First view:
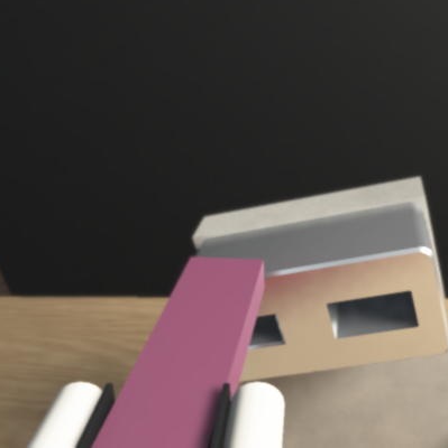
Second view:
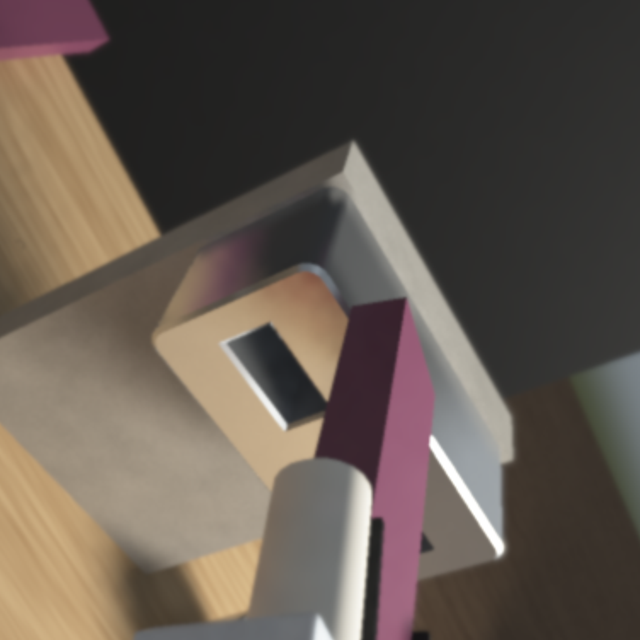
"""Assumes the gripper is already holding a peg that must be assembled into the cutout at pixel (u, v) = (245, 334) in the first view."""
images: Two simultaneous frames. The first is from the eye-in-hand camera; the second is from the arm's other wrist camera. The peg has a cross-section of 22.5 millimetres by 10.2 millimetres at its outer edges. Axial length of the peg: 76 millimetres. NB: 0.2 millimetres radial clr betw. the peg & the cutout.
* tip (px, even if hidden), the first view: (228, 271)
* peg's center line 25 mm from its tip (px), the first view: (208, 323)
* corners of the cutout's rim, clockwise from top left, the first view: (208, 326), (274, 316), (282, 342), (217, 352)
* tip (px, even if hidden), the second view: (395, 349)
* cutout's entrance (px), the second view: (278, 379)
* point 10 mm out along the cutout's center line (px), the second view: (267, 411)
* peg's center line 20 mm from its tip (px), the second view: (383, 419)
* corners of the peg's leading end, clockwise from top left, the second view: (356, 306), (404, 298), (431, 390), (386, 396)
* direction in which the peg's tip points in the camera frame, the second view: [0.13, -0.59, 0.80]
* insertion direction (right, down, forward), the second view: [0.12, -0.58, 0.80]
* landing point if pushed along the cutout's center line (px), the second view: (395, 343)
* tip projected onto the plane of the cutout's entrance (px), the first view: (229, 267)

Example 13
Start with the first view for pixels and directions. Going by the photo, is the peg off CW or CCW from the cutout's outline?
It's off 14° CW.

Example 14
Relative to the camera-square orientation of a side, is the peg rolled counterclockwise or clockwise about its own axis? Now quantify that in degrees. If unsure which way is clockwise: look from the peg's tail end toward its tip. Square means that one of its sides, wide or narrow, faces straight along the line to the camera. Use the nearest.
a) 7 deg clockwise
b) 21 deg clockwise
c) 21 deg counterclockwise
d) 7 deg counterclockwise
c

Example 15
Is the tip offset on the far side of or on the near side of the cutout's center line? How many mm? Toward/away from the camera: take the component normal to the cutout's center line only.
23 mm to the near side

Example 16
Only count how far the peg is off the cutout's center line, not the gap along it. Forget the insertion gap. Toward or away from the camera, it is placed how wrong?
Too much toward the camera

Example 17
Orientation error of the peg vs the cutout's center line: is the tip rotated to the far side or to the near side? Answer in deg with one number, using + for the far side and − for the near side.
-1

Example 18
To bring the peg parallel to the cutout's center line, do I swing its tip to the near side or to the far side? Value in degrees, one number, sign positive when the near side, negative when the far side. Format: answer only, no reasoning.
-1

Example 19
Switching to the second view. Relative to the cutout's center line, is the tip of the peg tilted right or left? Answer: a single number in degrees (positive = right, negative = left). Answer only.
1

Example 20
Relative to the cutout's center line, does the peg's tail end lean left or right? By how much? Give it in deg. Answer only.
1 deg left

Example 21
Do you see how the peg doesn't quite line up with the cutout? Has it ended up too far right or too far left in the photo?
It's ended up too far right.
